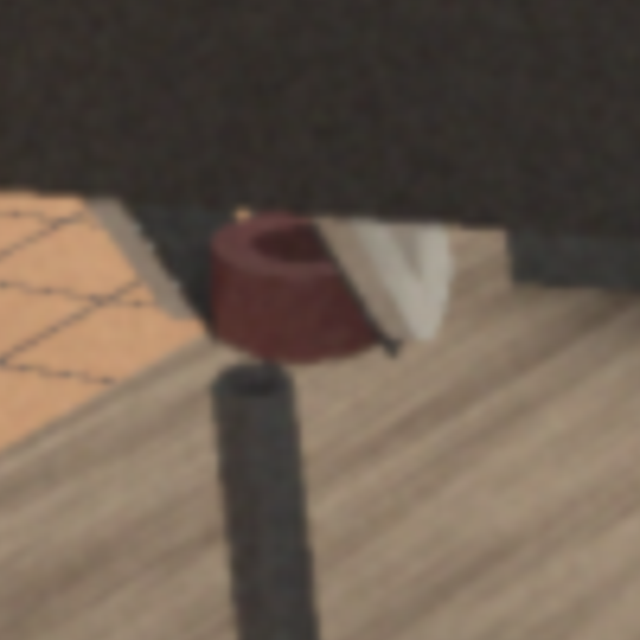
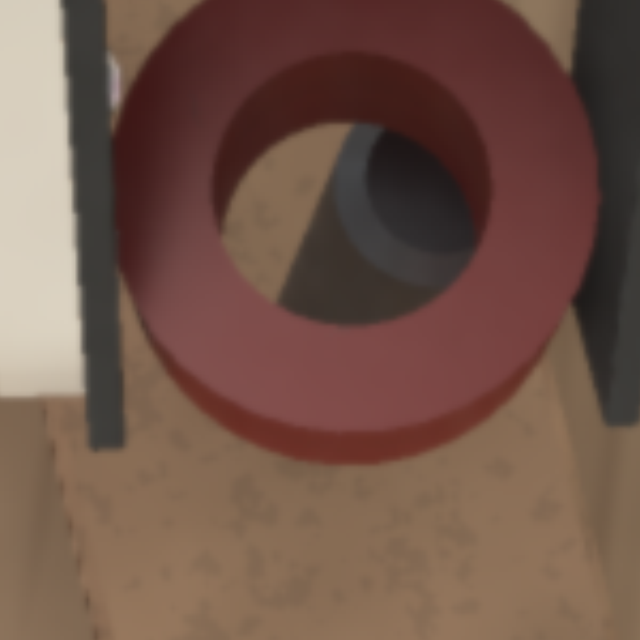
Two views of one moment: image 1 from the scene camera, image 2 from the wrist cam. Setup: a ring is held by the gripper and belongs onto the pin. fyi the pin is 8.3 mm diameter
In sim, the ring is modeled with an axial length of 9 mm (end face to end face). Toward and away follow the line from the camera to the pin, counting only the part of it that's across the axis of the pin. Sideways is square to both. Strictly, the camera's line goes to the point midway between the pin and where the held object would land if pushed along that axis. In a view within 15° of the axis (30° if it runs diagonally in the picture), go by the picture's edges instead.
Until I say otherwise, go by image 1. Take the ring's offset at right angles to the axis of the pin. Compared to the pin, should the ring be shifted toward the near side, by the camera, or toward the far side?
Toward the near side, 1.2 mm.
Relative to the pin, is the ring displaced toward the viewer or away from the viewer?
Away from the viewer
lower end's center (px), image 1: [301, 330]
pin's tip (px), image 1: [250, 371]
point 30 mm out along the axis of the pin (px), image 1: [220, 73]
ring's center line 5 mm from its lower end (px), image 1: [301, 281]
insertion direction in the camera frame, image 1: [0.11, 0.96, 0.26]
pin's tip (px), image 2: [440, 179]
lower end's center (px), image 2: [349, 246]
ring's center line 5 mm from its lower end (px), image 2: [350, 215]
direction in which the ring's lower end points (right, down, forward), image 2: [0.01, 0.12, 0.99]
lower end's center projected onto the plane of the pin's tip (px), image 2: [339, 264]
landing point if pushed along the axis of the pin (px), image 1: [304, 362]
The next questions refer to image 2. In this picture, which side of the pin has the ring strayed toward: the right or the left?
It has strayed toward the left.
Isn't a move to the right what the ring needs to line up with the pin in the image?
Yes
